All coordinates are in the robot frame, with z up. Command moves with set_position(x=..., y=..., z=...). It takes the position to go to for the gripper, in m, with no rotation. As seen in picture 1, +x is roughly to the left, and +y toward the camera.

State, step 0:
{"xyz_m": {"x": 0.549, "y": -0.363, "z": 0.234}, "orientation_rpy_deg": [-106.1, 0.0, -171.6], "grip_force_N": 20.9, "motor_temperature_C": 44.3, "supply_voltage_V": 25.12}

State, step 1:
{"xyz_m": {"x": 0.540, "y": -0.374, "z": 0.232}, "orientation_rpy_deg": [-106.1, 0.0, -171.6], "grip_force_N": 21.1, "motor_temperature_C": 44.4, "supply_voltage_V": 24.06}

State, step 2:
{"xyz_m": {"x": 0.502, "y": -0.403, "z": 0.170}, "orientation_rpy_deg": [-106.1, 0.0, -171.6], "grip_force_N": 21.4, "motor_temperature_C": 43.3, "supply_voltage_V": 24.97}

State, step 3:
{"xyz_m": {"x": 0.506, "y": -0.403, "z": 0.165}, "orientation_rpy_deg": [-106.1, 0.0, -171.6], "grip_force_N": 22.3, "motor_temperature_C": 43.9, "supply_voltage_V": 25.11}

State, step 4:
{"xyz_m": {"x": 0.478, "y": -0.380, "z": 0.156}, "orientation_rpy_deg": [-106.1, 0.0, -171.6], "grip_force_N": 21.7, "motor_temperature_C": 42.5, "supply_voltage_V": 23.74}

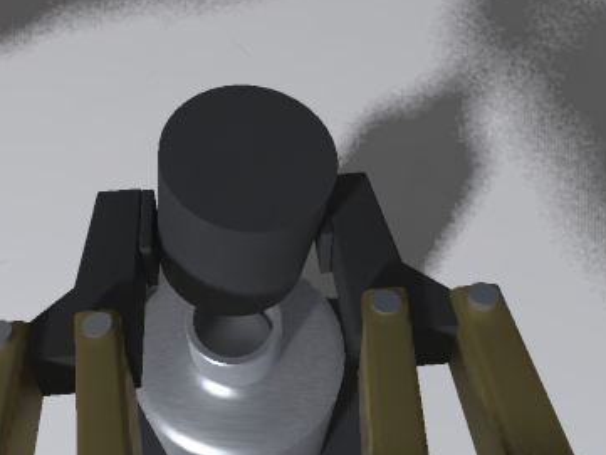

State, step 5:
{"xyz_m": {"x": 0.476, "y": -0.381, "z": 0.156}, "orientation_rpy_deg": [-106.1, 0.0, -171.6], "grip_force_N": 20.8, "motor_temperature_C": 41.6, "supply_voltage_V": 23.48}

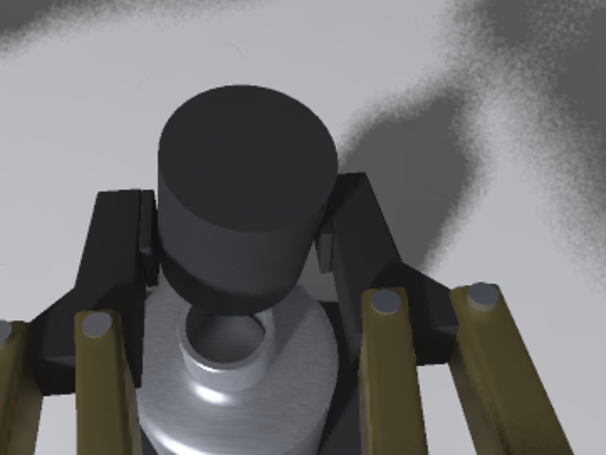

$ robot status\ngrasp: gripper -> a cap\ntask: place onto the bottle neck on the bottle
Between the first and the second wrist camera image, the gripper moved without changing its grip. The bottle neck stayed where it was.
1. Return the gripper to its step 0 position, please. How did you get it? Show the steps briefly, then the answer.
Now at {"x": 0.476, "y": -0.381, "z": 0.156}
Move by {"x": 0.073, "y": 0.018, "z": 0.078}
x: 0.476 + 0.073 = 0.549
y: -0.381 + 0.018 = -0.363
z: 0.156 + 0.078 = 0.234
So: set_position(x=0.549, y=-0.363, z=0.234)
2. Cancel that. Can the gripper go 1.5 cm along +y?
set_position(x=0.476, y=-0.366, z=0.156)
